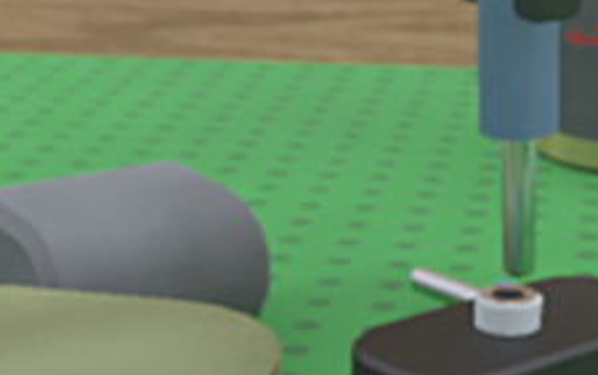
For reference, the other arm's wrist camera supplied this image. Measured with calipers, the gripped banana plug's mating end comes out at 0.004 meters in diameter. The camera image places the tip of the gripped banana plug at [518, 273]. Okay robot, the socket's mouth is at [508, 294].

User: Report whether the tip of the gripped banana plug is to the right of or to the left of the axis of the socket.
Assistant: right
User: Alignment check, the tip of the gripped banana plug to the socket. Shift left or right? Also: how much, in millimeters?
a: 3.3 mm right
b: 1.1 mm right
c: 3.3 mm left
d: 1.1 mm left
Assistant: d
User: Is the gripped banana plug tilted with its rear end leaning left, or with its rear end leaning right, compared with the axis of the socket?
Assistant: left
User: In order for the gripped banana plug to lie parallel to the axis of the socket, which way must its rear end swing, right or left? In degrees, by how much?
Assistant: 3° right
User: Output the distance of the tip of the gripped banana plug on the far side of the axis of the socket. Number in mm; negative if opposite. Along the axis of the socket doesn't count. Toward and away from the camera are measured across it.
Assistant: 1.1
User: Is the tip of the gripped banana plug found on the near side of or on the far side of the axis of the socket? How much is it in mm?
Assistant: 1.1 mm to the far side
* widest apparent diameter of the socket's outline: 36 px
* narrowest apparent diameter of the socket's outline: 12 px
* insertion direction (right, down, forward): [0.02, 0.93, 0.36]
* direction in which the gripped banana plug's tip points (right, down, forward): [0.07, 0.93, 0.37]
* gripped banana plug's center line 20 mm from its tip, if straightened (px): [526, 112]
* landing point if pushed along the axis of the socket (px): [517, 291]
